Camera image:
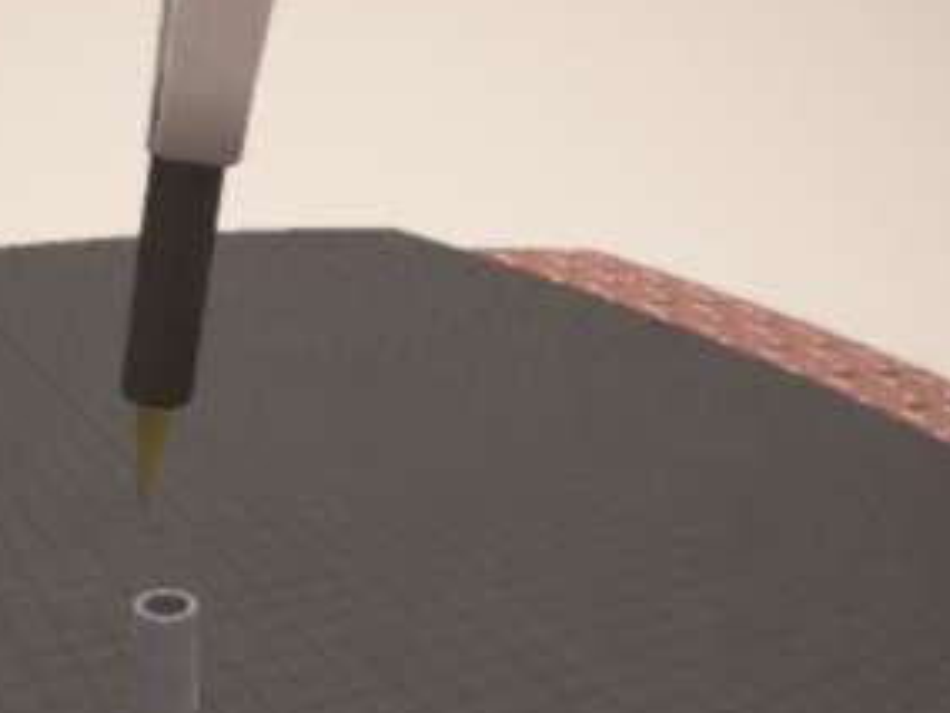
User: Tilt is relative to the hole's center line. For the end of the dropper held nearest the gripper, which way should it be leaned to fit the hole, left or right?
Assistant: left

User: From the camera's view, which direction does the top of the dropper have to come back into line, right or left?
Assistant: Left

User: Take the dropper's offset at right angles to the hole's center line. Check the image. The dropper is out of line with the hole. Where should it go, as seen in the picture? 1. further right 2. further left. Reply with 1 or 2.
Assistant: 1

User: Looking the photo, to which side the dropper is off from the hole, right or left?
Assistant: Left

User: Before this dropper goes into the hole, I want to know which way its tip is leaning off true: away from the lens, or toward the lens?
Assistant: Toward the lens

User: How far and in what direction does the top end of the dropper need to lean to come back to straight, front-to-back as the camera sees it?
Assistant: 4° toward the camera
